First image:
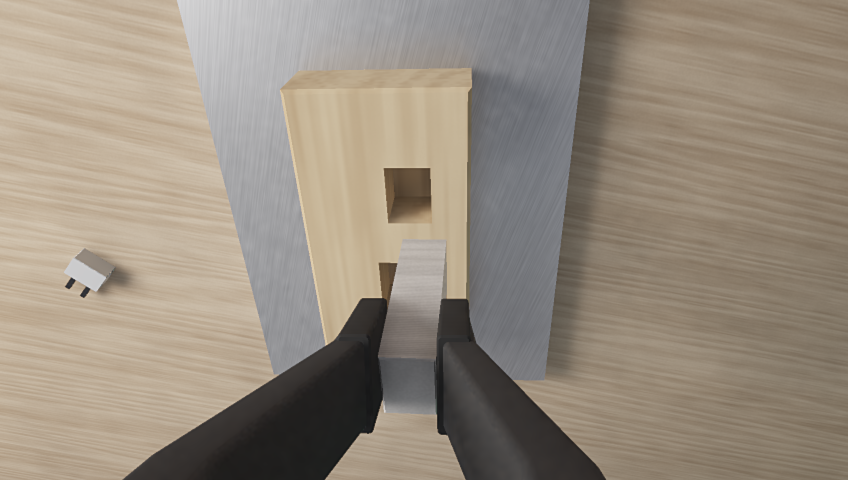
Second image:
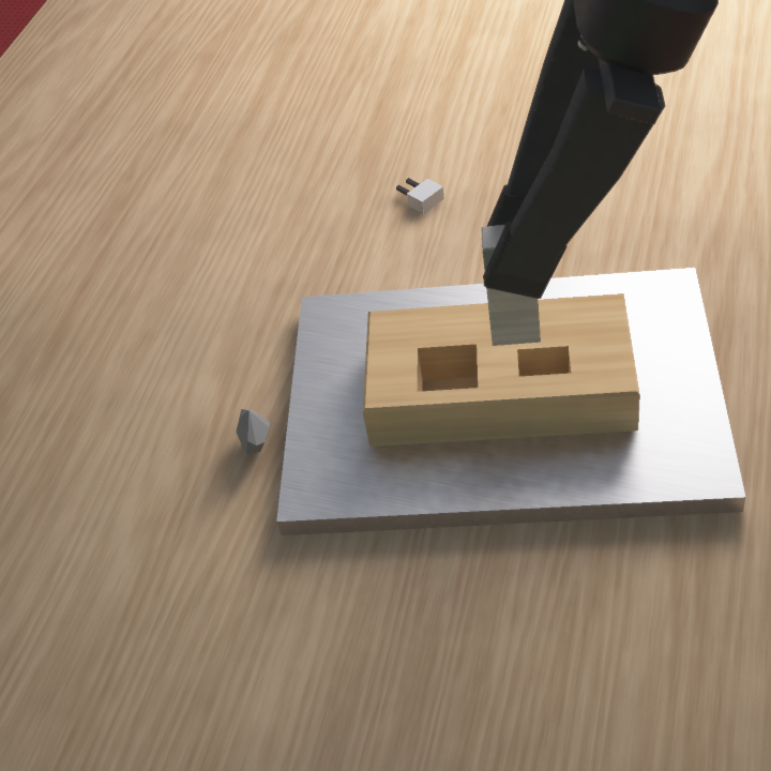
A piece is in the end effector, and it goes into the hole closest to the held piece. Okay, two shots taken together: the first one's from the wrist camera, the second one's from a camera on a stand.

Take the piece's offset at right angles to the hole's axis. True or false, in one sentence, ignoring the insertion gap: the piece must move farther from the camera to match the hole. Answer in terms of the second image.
True, it must move farther from the camera.
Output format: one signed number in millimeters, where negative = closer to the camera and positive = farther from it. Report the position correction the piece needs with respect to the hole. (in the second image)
7.9
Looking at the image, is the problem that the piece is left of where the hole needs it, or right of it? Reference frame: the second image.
It's left of it.
